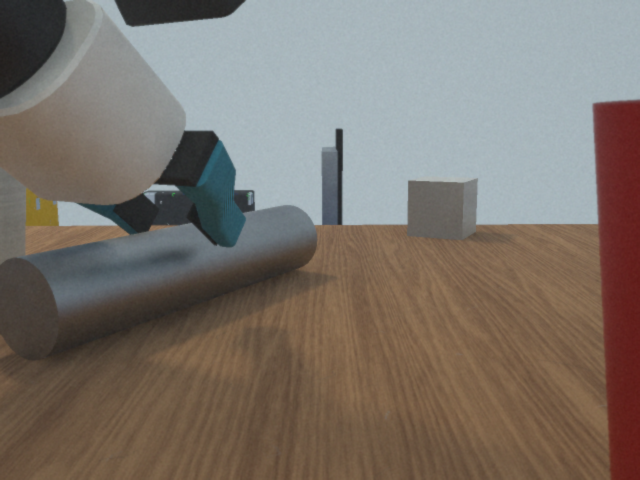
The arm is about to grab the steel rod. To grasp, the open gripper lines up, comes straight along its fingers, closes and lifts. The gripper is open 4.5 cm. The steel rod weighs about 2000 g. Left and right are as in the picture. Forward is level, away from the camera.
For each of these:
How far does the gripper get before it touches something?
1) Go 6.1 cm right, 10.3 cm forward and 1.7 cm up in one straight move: All the way
